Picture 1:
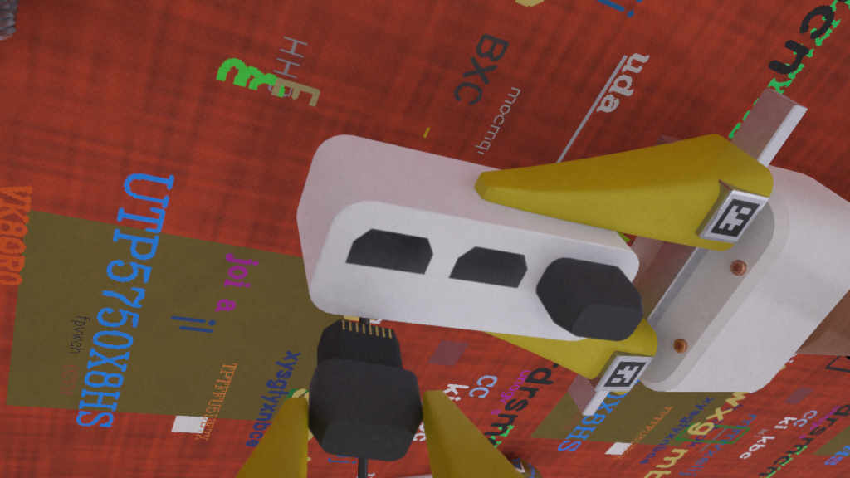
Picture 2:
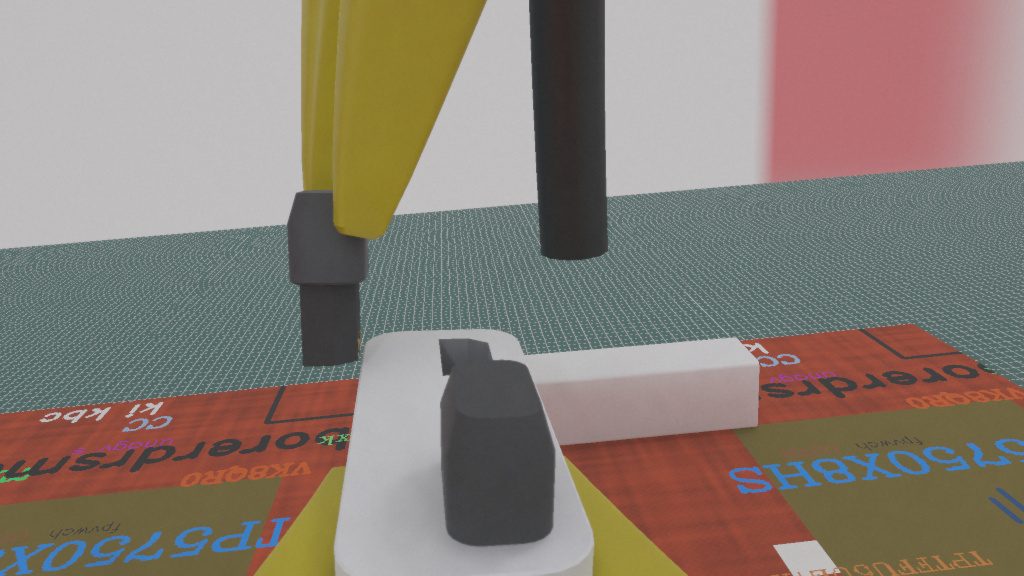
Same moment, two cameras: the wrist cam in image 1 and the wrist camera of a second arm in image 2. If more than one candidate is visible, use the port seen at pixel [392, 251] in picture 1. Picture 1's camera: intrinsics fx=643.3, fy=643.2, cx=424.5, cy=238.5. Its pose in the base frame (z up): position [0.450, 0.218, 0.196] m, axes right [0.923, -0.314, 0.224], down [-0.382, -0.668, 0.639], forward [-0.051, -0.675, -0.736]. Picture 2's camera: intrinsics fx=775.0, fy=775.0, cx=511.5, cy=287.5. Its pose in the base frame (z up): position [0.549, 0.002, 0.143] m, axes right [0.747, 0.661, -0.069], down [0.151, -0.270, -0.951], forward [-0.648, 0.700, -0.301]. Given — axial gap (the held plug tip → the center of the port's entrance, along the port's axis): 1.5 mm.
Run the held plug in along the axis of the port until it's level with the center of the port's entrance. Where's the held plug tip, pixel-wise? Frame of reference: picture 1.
(359, 334)

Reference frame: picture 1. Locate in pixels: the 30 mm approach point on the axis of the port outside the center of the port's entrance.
(422, 333)

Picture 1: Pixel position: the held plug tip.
(360, 338)

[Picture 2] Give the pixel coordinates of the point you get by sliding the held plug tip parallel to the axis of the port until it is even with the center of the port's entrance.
(334, 360)

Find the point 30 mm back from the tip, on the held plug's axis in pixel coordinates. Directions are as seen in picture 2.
(329, 213)

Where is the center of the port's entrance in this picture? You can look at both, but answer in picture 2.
(466, 355)

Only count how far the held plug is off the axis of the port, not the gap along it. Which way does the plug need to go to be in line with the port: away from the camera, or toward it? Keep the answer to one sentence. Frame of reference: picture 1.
It needs to go toward the camera.

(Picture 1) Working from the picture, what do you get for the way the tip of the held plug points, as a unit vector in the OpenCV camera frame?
[-0.13, -0.54, 0.83]

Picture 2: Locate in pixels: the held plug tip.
(334, 353)

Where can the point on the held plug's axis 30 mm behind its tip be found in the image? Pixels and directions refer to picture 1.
(366, 425)

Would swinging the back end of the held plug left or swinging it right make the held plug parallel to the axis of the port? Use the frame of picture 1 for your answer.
right

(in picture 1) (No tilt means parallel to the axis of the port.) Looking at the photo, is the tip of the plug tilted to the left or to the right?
To the right.

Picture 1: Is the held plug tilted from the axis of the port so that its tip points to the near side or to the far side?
far side

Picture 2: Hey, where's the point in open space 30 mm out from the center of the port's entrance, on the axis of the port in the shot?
(465, 221)

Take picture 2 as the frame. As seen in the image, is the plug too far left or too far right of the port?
Too far left

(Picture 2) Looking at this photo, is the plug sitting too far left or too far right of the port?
It's sitting too far left.
